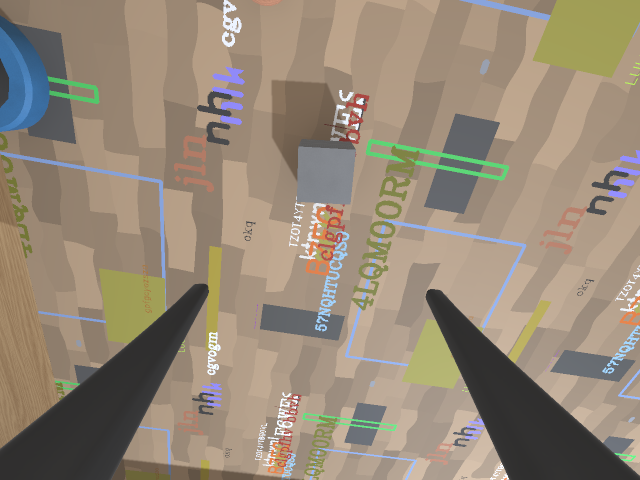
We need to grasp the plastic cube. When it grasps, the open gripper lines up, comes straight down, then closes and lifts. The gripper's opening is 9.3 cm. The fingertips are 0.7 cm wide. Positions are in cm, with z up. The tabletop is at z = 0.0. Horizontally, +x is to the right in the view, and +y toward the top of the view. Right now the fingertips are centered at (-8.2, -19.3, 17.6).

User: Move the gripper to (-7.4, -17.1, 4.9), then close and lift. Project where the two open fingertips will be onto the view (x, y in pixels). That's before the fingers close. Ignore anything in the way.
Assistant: (269, 170) and (391, 173)

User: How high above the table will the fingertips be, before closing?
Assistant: 4.9 cm

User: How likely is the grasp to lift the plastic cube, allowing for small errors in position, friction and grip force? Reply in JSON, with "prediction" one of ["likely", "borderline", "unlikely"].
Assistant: {"prediction": "unlikely"}
